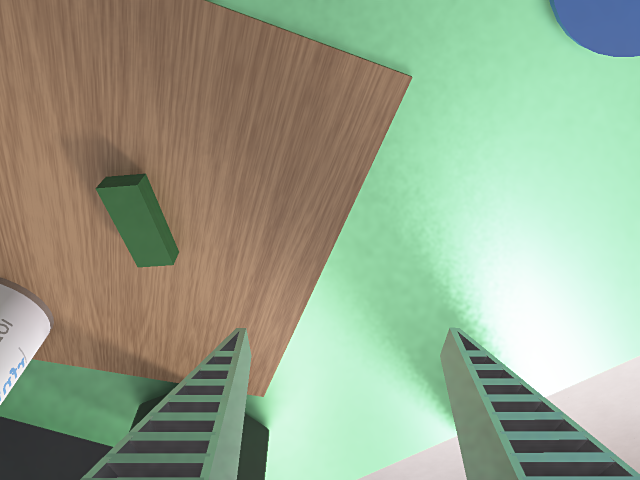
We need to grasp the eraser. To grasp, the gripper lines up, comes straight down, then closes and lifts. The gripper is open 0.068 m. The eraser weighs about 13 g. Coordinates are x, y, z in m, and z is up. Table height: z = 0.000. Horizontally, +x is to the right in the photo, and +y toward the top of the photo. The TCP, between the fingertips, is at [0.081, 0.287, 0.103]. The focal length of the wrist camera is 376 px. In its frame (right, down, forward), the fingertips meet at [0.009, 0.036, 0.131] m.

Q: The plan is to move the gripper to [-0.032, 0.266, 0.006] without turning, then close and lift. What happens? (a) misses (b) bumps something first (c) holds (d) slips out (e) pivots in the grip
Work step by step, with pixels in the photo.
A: Open fingertips: [83, 223] and [200, 223]
Their height above the table: 0.006 m
Way in: clear.
The fingers overlap it by 0.007 m from their tips.
Width at the pads: 0.023 m
Once gripped, the pads press on it head-on.
Weight: about 13 g
Center of mass: [141, 223], 0.000 m horizontally from the middle of where it's gripped
The pads can hold that.
Answer: c

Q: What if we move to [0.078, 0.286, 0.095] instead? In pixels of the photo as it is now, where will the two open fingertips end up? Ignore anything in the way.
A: [245, 324] and [431, 324]

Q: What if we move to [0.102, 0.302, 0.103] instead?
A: [308, 313] and [519, 313]

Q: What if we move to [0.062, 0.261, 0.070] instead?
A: [226, 315] and [373, 315]

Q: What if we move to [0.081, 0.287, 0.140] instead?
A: [229, 454] and [479, 453]
